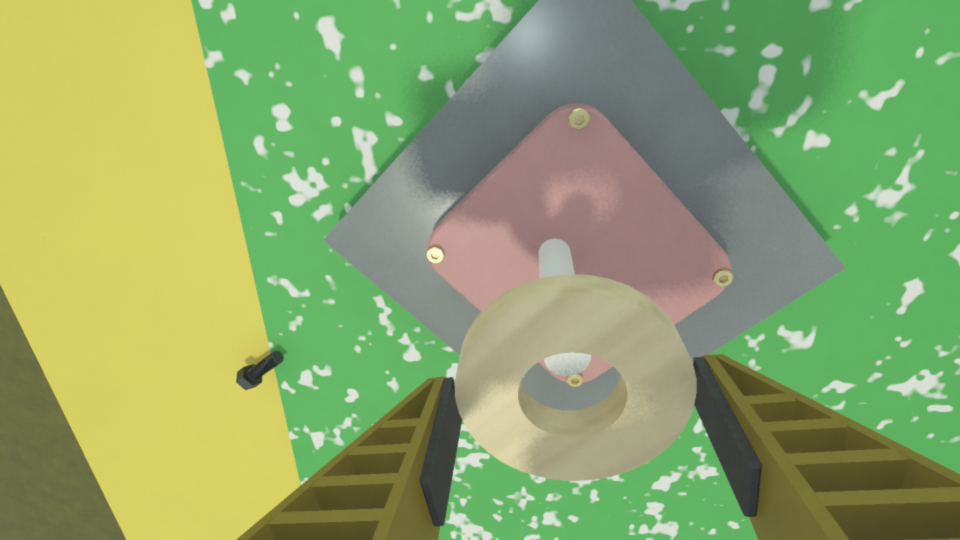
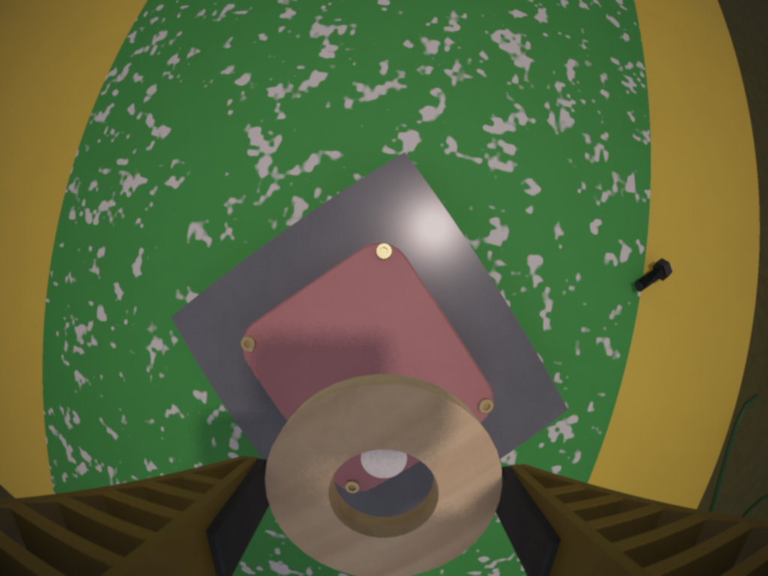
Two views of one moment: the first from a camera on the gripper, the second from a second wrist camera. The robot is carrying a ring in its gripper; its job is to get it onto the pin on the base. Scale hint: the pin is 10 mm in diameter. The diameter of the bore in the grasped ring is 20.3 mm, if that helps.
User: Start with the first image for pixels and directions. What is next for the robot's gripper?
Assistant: It's lined up and straight, so slide it straight on.
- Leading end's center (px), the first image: (569,371)
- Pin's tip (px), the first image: (567,357)
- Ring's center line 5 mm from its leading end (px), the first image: (570,388)
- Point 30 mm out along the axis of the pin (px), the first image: (581,472)
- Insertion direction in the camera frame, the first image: [0.09, -0.44, 0.90]
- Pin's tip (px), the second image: (383,458)
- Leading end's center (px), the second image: (383,477)
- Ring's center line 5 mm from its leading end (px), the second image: (383,490)
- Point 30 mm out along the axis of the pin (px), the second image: (383,546)
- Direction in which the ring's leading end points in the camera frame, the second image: [0.00, 0.00, 1.00]
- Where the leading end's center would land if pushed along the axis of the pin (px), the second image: (383,463)
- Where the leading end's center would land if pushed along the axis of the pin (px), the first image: (566,352)
